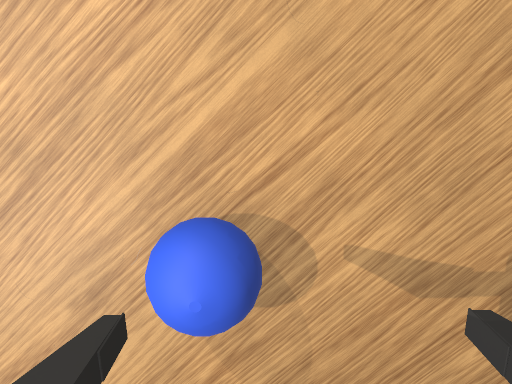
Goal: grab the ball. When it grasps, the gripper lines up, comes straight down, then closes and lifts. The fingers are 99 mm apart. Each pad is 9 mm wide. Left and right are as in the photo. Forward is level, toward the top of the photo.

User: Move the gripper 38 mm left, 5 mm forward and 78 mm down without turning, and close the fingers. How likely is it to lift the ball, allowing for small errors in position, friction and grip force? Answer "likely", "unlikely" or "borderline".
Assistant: unlikely

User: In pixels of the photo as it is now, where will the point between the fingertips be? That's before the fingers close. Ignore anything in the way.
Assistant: (204, 219)

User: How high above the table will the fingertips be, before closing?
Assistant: 35 mm
